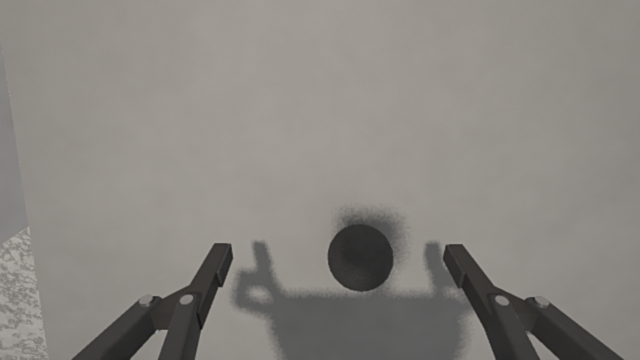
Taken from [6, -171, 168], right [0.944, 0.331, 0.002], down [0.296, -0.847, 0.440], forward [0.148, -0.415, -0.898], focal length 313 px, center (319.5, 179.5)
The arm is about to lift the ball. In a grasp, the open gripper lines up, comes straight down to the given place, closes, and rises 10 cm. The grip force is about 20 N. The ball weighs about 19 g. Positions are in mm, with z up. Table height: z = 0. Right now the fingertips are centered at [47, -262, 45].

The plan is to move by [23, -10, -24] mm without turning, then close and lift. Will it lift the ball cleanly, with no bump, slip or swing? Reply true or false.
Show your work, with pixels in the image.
Open fingertips: [278, 248] and [455, 248]
Their height above the table: 21 mm
Way in: clear.
The fingers overlap it by 18 mm from their tips.
Width at the pads: 37 mm
Once gripped, the pads press on it about 15° from head-on.
Weight: about 19 g
Center of mass: [360, 257], 8 mm horizontally from the middle of where it's gripped
The pads can hold that.
Answer: true

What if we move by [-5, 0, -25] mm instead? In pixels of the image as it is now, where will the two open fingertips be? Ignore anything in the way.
[234, 220] and [420, 220]

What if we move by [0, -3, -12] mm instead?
[237, 241] and [433, 241]

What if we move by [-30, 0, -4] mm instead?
[173, 229] and [386, 230]

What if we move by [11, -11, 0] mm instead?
[248, 272] and [451, 273]

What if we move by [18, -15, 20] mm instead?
[251, 313] and [476, 314]
